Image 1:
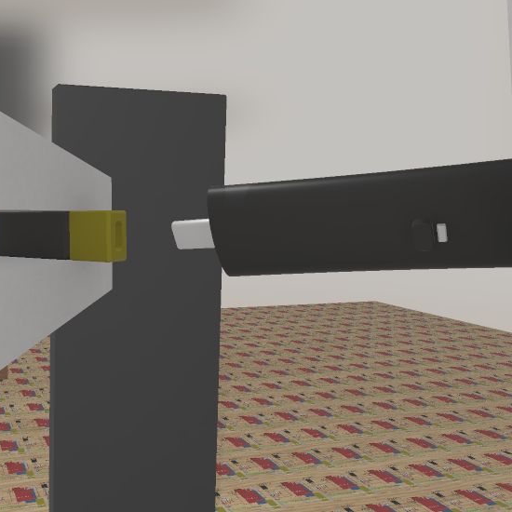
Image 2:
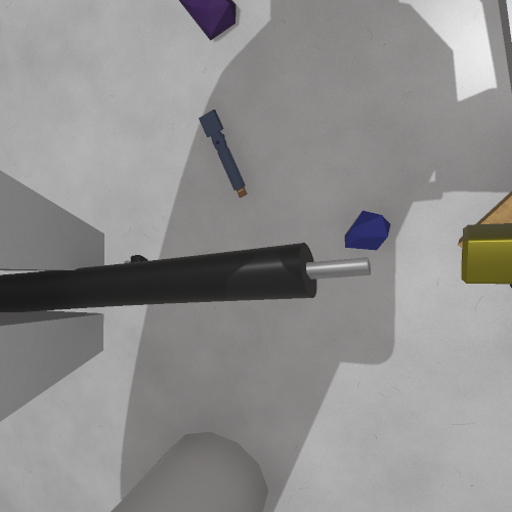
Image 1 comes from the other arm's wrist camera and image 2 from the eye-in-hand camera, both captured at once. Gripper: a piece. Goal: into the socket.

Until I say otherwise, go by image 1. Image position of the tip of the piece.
(176, 235)
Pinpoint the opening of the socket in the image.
(118, 235)
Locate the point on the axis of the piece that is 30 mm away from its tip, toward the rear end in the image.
(467, 217)
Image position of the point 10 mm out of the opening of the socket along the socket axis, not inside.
(184, 237)
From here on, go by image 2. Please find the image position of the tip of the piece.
(369, 266)
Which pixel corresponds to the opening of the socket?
(462, 253)
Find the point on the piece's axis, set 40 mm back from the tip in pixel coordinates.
(51, 290)
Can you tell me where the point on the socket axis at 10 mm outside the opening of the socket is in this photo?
(350, 254)
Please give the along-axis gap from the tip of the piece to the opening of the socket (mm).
8 mm
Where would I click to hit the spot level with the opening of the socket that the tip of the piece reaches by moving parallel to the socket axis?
(461, 266)
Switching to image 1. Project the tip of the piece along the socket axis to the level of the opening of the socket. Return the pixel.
(124, 234)
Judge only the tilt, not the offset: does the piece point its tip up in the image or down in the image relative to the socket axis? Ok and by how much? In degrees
Down, 4°
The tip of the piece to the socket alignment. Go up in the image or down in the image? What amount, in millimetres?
0 mm
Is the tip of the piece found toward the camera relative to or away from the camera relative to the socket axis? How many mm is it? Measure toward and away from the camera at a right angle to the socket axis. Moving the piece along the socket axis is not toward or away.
Away, 1 mm
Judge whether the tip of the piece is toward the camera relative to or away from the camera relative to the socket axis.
Away
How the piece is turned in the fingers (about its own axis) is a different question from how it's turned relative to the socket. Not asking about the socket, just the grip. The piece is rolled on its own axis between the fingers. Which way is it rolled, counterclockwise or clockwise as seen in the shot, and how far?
Counterclockwise, 12°
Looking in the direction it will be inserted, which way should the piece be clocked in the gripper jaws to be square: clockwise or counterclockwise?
Clockwise
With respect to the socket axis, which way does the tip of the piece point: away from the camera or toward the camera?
Toward
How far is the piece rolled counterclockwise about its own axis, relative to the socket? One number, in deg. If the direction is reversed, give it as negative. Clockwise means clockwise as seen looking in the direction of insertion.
27
